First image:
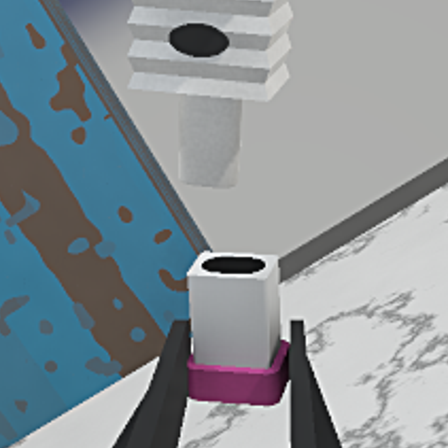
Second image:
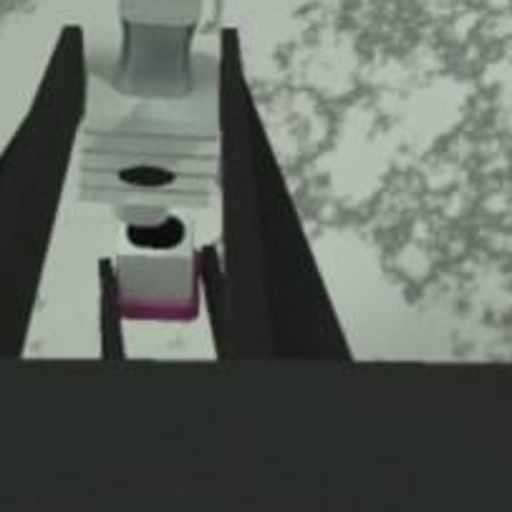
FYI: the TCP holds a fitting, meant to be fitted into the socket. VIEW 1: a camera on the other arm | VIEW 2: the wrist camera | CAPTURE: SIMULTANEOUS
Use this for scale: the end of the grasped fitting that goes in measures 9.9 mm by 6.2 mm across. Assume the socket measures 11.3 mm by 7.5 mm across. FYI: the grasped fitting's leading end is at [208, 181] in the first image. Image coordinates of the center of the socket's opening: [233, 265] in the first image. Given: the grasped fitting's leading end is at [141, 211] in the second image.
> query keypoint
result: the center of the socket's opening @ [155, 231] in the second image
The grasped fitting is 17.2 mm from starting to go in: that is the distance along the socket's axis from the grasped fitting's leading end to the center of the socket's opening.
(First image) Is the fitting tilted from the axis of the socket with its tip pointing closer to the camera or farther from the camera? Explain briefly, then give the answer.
If it were straight, the fitting would be seen about 71° from end-on
It's seen about 73° from end-on
Its rear end leans 73 - 71 = 2° farther from the camera, so its tip points closer to the camera
=> closer

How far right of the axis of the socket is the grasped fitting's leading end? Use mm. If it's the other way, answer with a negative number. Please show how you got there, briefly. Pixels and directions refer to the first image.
Tip at [208, 181], socket at [233, 265]
Gap along the axis ≈ 17.2 mm
Pushed straight in, it lands at [214, 278]
Its miss has a component of 19.3 px left
Scale that way ≈ 5.86 px/mm
Offset = 19.3 / 5.86 = 3.3 mm
=> -3.3

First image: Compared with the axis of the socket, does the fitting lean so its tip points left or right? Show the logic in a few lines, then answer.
Tip at [208, 181]
20 mm back along its center line: [212, 57]
If it were straight, that would be at [200, 58]
The difference has a component of 11.9 px right
At about 6.45 px/mm, that's 11.9 / 6.45 = 1.8 mm
Its rear end leans asin(1.8 / 20) = 5° that way, so its tip points left
=> left

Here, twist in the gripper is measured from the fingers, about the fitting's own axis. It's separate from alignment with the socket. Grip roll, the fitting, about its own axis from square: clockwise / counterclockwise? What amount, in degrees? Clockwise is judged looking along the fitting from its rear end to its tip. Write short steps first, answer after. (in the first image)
Across its tip, its midline runs from [180, 178] to [236, 184]
Square in the fingers, that would run from [180, 178] to [236, 184]
So it's rolled about 0°
=> 0 degrees

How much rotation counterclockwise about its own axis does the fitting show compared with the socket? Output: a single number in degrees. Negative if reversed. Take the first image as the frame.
2

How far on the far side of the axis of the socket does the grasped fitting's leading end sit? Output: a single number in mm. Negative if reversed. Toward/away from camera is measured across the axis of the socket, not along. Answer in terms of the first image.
-5.2

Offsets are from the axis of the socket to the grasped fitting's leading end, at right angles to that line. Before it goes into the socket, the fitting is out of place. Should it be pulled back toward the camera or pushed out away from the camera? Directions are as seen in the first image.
Pushed out
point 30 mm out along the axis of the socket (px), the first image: [223, 94]
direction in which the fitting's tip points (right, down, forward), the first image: [-0.06, 0.92, 0.39]
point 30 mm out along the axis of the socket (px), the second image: [151, 142]
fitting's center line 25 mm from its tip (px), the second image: [149, 124]
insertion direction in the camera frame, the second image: [-0.01, 0.63, 0.78]
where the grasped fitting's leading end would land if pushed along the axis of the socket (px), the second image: [143, 258]
